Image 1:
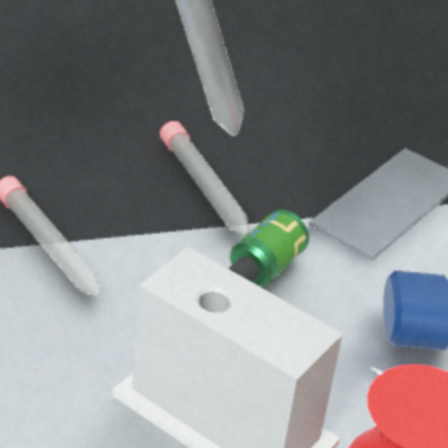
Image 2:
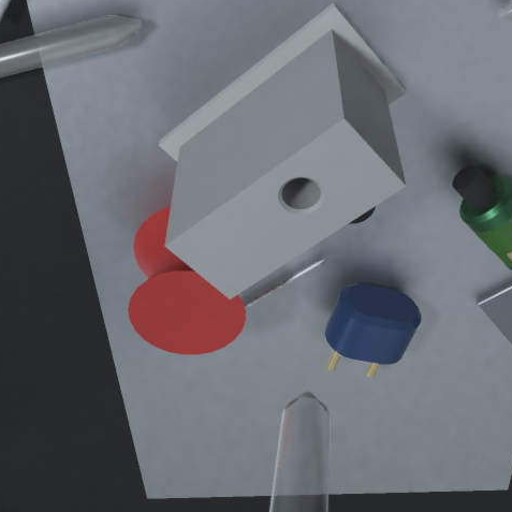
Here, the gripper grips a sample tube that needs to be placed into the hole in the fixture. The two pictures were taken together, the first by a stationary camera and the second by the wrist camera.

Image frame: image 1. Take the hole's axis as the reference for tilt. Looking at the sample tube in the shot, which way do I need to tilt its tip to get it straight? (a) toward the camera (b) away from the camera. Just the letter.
a
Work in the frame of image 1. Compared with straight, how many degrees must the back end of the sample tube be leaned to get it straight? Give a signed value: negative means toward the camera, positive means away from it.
+11°
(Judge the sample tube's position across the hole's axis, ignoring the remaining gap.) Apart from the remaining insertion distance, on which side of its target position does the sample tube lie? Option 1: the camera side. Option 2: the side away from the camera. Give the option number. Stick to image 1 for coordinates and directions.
1
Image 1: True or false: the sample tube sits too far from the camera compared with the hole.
False
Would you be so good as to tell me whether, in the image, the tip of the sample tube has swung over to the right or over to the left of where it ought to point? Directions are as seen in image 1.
It has swung 17° over to the right.
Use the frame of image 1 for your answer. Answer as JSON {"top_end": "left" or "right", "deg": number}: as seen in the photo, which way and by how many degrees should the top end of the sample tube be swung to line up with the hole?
{"top_end": "right", "deg": 17}
